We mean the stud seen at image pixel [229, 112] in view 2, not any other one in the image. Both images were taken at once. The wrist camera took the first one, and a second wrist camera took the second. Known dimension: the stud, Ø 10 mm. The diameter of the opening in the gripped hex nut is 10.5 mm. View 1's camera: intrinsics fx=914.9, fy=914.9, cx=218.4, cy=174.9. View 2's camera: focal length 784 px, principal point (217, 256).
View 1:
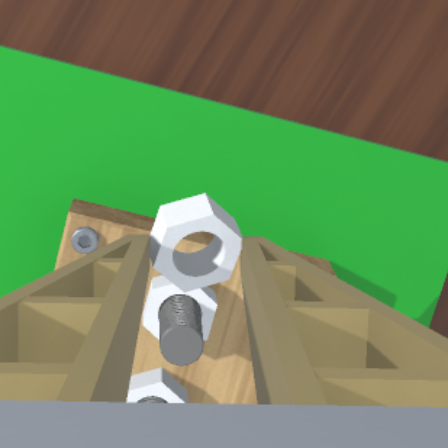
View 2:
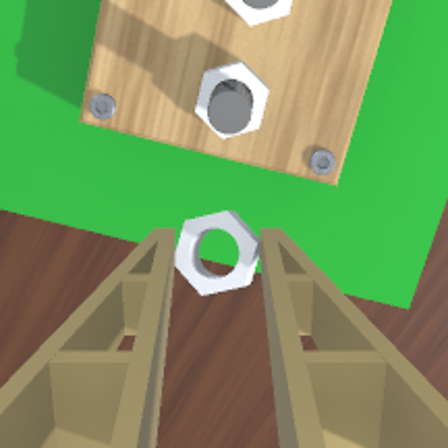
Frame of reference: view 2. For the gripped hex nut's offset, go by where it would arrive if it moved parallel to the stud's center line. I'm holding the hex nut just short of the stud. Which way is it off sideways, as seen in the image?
Left.

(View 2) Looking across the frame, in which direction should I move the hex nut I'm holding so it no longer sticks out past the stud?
To the right.

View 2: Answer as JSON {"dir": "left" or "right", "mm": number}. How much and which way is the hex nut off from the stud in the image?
{"dir": "left", "mm": 1.1}

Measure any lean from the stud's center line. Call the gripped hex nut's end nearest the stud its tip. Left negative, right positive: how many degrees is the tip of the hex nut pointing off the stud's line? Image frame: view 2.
9°

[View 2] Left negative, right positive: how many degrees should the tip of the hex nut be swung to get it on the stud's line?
-9°

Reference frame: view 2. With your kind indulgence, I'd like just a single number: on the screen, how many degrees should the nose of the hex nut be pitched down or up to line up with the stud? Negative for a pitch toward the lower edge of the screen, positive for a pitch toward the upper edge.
+16°

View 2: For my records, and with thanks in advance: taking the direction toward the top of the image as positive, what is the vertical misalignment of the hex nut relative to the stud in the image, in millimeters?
-28.8 mm

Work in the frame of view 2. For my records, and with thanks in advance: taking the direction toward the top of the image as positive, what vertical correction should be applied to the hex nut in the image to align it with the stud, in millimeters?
+28.8 mm

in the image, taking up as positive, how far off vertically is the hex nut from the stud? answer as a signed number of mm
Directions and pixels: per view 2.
-28.8 mm
